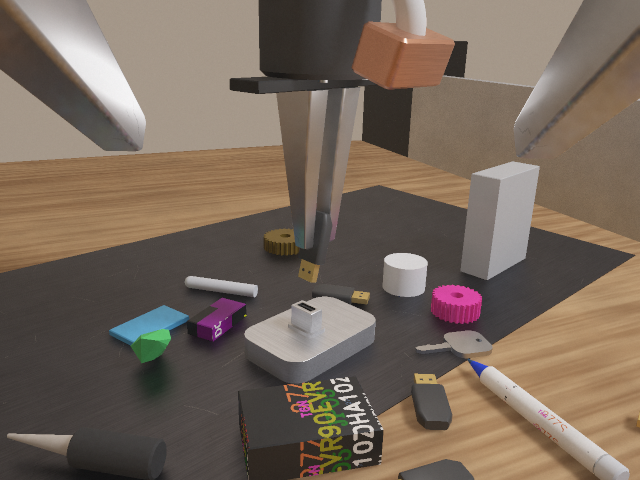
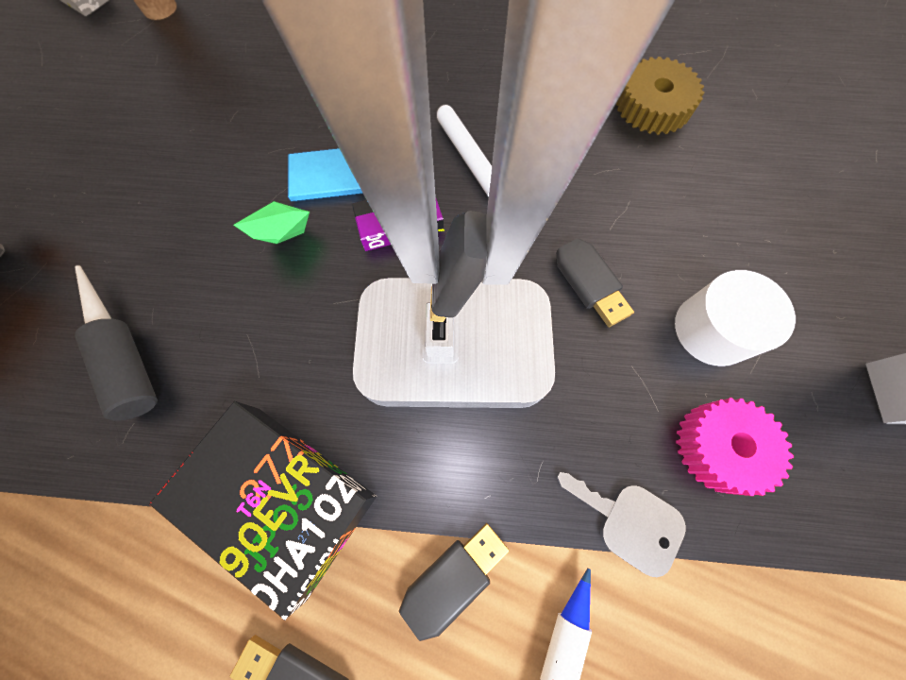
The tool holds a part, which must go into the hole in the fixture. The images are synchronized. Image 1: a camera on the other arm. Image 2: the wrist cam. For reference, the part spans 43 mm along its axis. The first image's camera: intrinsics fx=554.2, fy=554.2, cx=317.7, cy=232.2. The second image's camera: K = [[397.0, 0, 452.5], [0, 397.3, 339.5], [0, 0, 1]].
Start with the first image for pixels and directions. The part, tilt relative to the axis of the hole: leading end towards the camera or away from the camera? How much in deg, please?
towards, 10°

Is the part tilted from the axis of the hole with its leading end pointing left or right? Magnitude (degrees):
left, 11°

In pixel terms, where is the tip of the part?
(307, 279)

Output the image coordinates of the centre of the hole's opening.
(306, 306)

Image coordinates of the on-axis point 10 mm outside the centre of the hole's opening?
(306, 292)

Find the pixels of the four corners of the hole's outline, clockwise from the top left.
(296, 304), (302, 302), (316, 309), (310, 311)

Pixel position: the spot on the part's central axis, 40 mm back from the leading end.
(320, 216)

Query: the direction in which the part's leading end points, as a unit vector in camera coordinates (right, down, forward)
[-0.20, 0.97, 0.16]

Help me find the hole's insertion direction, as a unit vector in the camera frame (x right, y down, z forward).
[-0.02, 0.94, 0.34]

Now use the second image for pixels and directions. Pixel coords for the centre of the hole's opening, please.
(439, 324)

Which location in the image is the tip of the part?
(437, 304)

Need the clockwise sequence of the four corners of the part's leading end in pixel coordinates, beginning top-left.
(431, 286), (444, 288), (443, 322), (429, 321)

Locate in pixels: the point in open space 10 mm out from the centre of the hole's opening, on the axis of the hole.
(438, 314)

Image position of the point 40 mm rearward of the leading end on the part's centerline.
(472, 240)

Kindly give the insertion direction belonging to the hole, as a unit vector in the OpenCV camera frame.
[0.01, 0.31, 0.95]

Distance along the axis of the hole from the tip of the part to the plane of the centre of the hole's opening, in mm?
18.7 mm

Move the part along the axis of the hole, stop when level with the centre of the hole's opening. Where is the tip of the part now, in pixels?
(439, 324)

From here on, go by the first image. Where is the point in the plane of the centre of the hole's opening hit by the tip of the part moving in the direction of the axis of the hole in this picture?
(306, 307)
